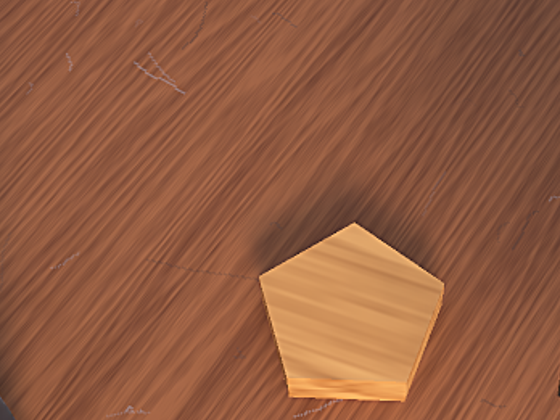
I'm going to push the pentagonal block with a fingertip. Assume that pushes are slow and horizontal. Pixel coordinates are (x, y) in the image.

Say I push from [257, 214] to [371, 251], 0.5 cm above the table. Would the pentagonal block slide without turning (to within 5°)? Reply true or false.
false

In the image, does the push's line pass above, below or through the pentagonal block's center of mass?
Above it

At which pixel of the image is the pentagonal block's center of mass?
[350, 317]

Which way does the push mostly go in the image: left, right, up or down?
right
